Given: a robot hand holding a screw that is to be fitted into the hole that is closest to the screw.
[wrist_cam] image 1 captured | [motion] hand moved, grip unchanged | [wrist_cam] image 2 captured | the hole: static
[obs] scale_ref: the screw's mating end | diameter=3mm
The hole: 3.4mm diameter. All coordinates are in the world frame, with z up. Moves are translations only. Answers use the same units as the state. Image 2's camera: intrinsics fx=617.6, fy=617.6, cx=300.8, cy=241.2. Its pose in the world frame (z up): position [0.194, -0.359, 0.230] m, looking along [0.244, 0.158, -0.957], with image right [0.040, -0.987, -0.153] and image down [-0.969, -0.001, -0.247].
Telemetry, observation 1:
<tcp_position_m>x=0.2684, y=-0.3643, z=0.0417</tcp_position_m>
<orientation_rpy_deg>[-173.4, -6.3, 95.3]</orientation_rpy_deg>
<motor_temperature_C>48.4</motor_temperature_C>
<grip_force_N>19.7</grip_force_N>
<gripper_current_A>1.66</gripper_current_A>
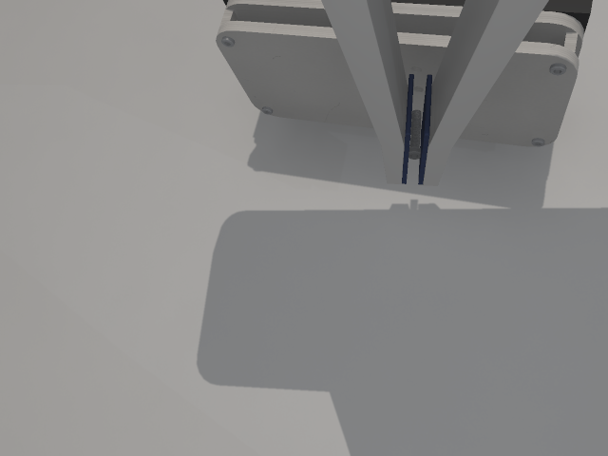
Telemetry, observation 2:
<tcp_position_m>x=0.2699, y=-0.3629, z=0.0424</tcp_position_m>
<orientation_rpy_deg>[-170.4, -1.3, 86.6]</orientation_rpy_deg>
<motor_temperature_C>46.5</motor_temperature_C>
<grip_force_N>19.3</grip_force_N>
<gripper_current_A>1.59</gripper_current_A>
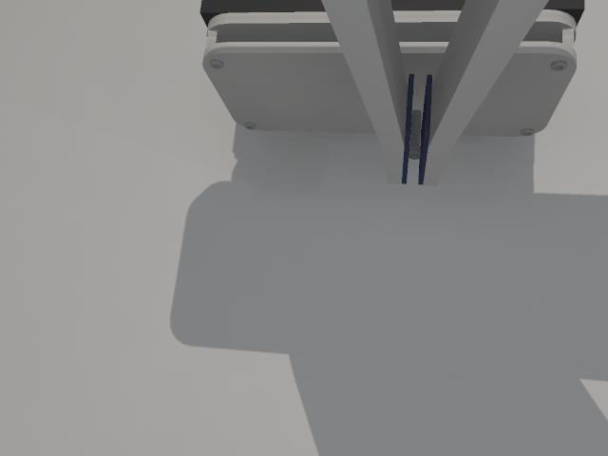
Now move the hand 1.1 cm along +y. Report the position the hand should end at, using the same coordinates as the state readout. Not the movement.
x=0.2699, y=-0.3519, z=0.0424
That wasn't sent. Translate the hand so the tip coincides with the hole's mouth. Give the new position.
x=0.2765, y=-0.3620, z=0.0419
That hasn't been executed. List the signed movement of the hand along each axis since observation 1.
x=0.0015, y=0.0014, z=0.0007
